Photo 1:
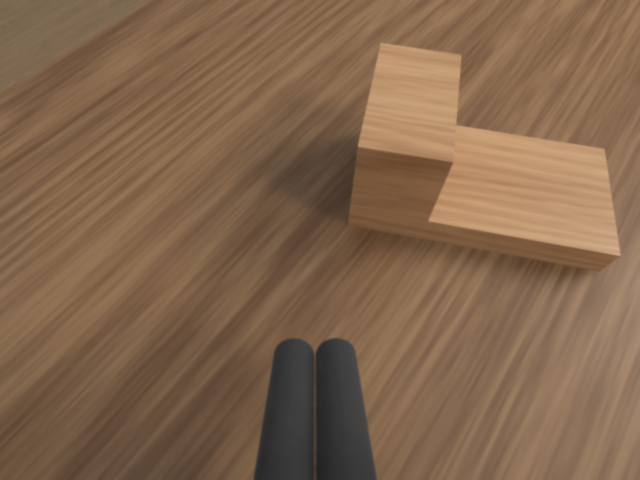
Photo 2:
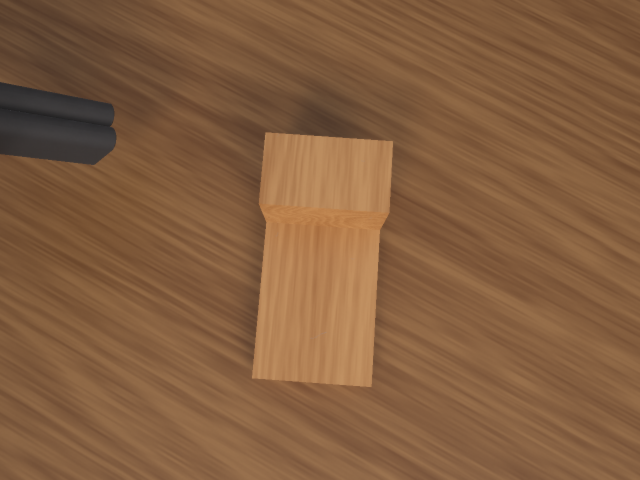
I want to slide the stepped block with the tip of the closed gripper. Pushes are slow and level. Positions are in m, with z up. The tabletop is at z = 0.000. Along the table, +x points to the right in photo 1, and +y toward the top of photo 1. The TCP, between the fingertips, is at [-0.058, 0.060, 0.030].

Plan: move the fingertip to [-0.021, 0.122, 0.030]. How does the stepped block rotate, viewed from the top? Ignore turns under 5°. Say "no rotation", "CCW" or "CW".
no rotation

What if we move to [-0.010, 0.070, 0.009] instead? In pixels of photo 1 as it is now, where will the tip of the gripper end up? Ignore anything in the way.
[484, 361]
